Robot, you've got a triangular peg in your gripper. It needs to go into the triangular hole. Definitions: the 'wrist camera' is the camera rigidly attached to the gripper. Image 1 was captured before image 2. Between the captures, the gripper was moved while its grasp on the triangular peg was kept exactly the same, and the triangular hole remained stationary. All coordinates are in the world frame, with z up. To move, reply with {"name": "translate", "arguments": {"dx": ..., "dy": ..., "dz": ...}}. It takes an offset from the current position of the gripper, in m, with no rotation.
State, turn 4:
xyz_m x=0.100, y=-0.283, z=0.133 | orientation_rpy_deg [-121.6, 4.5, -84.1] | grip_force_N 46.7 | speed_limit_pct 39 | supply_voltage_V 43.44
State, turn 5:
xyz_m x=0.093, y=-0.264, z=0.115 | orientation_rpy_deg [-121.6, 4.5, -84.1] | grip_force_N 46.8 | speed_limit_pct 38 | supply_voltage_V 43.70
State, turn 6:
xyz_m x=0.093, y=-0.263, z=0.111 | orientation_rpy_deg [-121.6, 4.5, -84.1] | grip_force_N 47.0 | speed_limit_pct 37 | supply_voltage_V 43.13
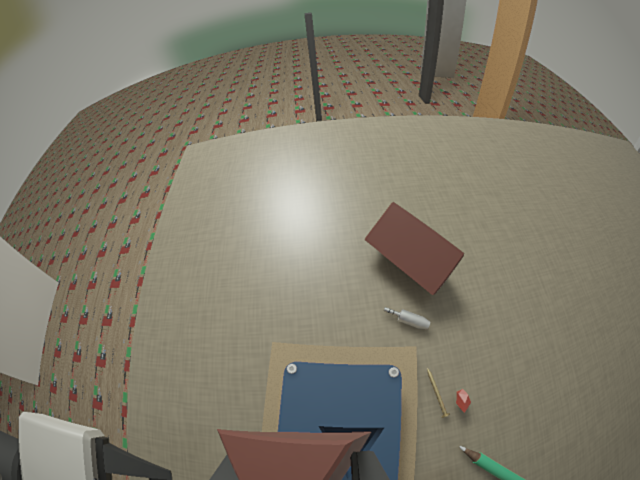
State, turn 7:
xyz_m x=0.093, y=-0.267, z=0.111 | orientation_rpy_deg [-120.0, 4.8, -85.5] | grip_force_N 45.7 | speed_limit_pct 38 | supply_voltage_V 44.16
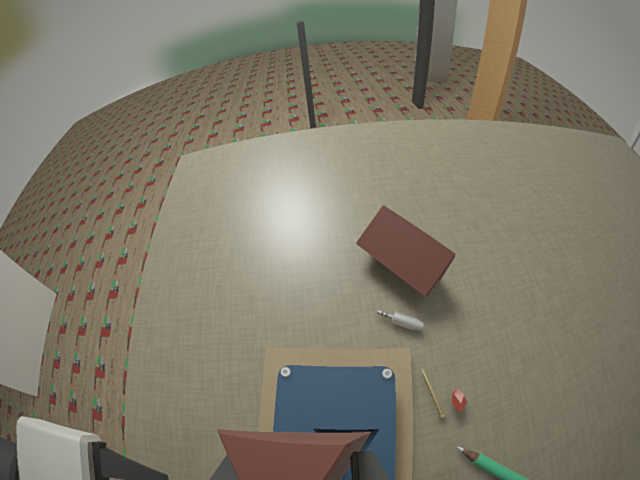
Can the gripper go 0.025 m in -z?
{"name": "translate", "arguments": {"dx": 0.000, "dy": 0.000, "dz": -0.025}}
